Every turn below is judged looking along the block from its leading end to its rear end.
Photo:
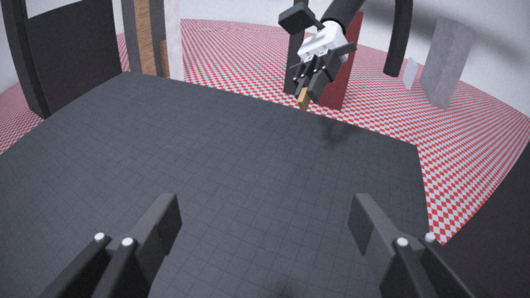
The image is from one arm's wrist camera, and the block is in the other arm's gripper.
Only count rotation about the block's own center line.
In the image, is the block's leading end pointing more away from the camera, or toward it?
toward
